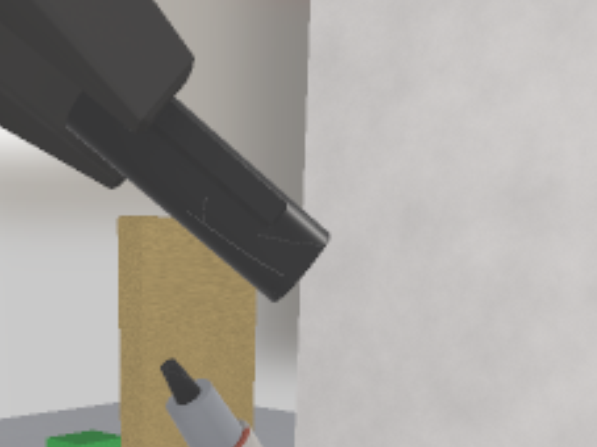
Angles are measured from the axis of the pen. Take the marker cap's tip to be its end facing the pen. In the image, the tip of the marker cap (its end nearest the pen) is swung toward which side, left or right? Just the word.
right

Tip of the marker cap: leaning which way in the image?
Right

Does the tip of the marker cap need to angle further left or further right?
Further left

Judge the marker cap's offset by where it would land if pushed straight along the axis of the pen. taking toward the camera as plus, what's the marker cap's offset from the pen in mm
+12.5 mm

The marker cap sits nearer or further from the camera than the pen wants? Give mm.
Nearer, 12.5 mm.

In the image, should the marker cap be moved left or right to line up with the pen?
Left

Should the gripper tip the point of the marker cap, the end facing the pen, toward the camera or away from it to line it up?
Away from it

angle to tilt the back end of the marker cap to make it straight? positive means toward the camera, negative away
+19°

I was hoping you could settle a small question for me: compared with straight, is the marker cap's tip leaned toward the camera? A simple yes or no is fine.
Yes
